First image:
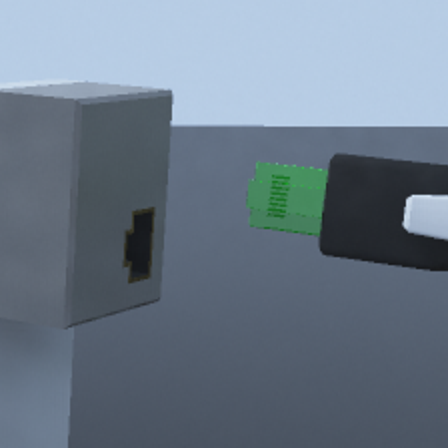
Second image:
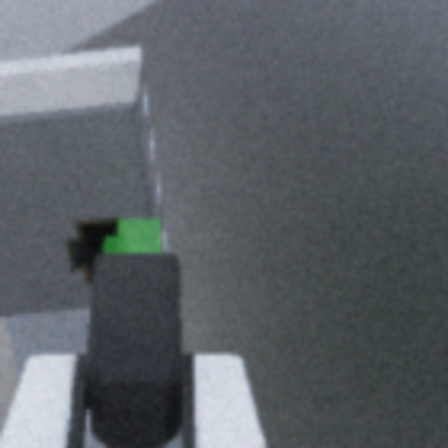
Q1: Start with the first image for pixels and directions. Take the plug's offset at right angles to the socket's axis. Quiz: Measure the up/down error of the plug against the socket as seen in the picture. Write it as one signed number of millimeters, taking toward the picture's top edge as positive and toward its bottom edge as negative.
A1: +12 mm
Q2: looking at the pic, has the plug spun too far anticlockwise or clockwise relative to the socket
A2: clockwise
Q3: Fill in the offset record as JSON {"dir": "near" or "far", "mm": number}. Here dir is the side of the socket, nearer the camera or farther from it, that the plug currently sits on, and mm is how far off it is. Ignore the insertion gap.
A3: {"dir": "far", "mm": 6}
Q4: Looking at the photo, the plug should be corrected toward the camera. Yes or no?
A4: Yes
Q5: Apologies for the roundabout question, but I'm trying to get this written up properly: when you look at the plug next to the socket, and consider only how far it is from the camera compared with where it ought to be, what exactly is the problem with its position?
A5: It's too far from the camera
